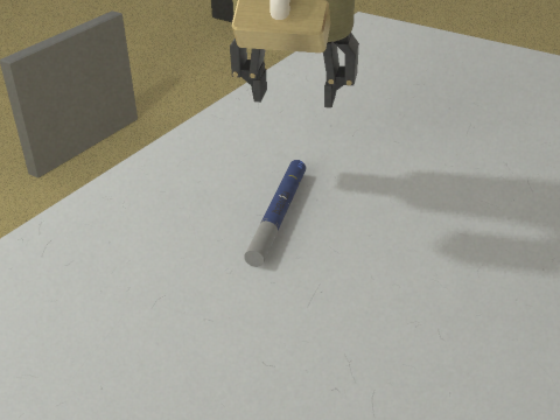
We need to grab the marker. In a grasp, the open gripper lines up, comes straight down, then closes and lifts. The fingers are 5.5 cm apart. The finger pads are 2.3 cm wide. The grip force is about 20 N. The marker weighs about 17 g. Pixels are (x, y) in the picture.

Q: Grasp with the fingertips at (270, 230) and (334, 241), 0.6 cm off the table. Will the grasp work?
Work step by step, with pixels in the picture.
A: Way in: a finger hits the marker at (267, 221).
Answer: No
